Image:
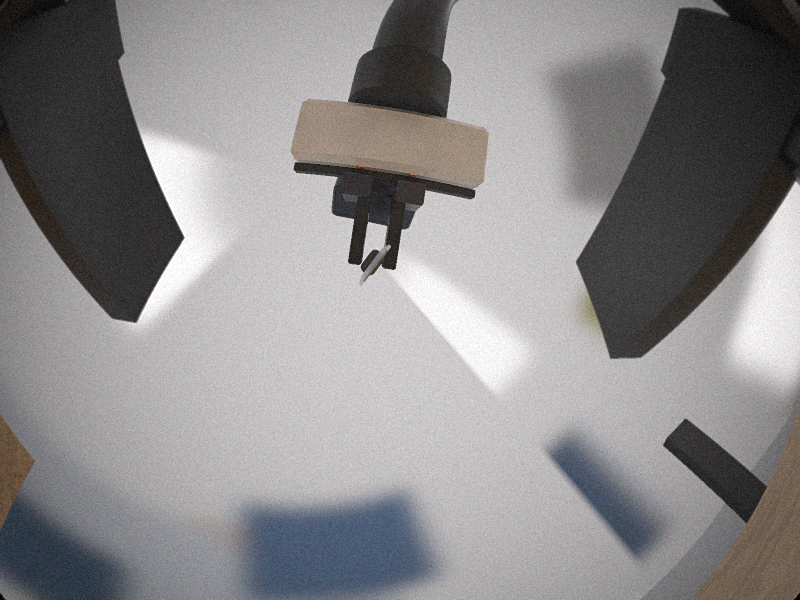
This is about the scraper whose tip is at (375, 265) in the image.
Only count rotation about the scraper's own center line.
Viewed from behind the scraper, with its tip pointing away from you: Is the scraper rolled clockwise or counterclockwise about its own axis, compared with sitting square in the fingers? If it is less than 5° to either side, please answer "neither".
counterclockwise
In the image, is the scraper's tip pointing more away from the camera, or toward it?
toward
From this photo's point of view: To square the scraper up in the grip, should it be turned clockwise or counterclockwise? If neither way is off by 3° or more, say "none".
counterclockwise
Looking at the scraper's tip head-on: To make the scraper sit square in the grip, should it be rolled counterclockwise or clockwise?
counterclockwise
